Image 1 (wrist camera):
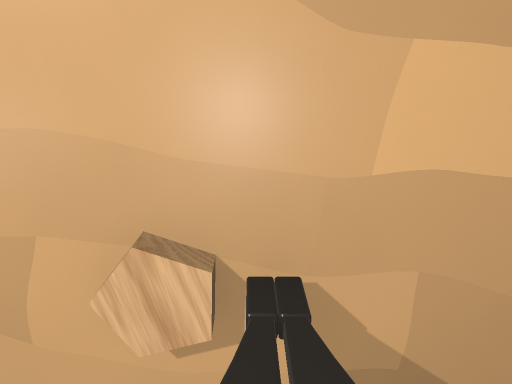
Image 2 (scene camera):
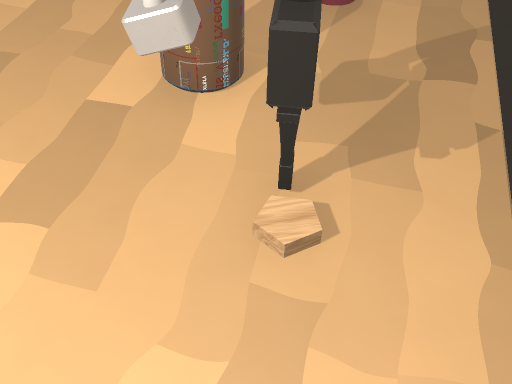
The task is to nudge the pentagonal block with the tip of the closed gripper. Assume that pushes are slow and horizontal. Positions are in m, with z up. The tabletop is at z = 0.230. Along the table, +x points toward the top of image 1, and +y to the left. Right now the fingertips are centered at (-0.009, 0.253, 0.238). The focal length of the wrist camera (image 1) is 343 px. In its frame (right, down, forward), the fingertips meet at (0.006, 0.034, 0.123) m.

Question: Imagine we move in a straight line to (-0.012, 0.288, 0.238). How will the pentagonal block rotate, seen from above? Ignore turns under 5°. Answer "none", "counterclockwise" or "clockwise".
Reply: none
